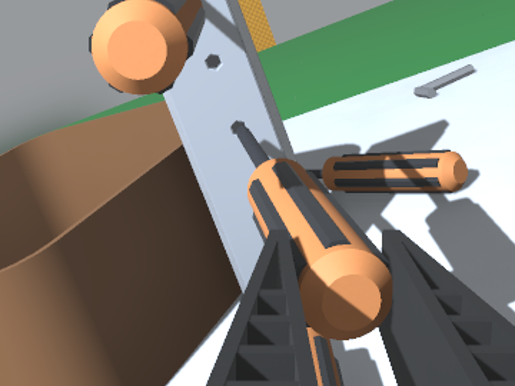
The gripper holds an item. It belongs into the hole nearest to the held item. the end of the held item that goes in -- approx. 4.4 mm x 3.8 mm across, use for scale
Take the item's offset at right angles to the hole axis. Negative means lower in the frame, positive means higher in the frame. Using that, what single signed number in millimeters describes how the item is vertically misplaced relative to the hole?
+0.7 mm

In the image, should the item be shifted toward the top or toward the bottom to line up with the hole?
Toward the bottom

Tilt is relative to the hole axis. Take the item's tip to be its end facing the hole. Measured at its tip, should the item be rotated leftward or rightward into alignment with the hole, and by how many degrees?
Rightward, 7°

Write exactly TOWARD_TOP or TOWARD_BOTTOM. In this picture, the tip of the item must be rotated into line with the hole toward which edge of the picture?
TOWARD_TOP

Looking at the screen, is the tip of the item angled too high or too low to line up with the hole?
Too low

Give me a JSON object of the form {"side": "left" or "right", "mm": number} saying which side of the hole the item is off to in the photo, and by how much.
{"side": "right", "mm": 1.0}

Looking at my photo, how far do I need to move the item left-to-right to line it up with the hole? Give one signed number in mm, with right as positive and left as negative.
-1.0 mm

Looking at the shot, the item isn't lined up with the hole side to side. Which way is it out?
Right

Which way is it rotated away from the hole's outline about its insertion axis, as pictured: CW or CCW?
CW
